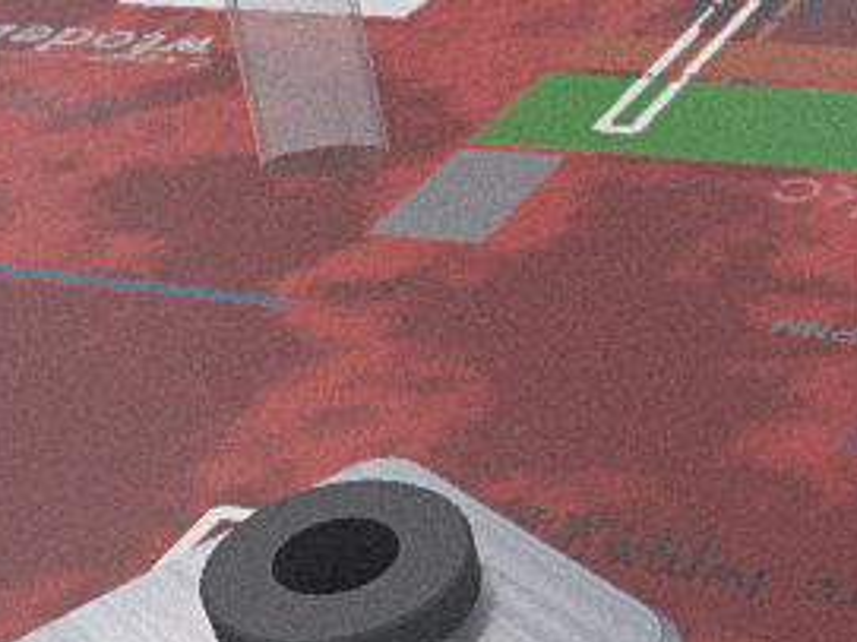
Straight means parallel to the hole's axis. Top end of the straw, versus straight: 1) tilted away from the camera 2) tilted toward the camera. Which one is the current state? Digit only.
1

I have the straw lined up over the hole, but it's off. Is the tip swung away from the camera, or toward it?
Toward the camera.

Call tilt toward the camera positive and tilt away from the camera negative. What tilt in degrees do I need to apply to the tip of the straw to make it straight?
-34°

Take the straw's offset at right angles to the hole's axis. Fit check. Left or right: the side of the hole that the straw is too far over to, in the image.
Right

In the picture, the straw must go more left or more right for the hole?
More left
